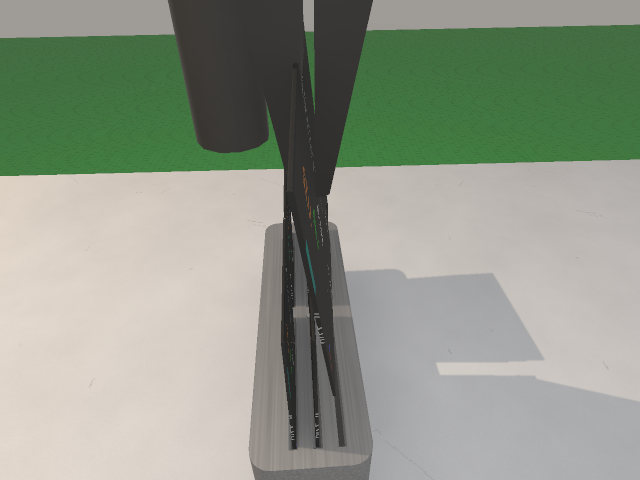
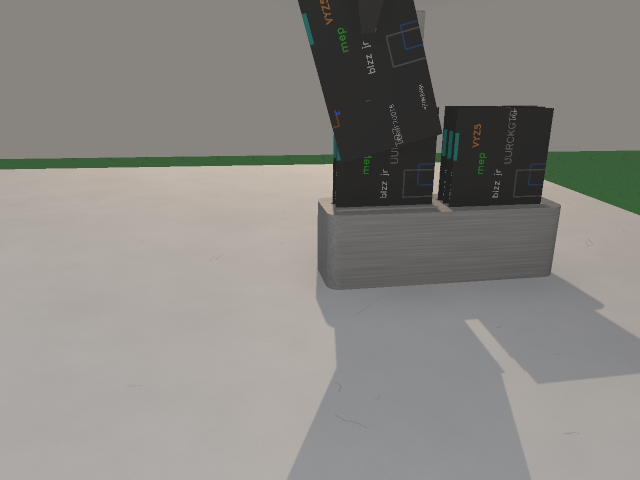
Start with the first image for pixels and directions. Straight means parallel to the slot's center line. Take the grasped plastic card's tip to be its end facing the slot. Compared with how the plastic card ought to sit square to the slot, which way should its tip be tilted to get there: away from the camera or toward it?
Toward it
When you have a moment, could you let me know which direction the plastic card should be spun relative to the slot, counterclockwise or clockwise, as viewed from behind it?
Counterclockwise
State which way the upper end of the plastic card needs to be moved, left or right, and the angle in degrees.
Right, 4 degrees
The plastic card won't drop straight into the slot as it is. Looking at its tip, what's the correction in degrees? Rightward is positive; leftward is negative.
-4°
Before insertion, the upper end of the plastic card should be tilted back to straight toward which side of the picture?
Right
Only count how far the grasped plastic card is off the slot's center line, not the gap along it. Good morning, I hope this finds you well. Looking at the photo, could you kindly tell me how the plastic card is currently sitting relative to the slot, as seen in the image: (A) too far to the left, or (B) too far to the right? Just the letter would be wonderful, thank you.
A
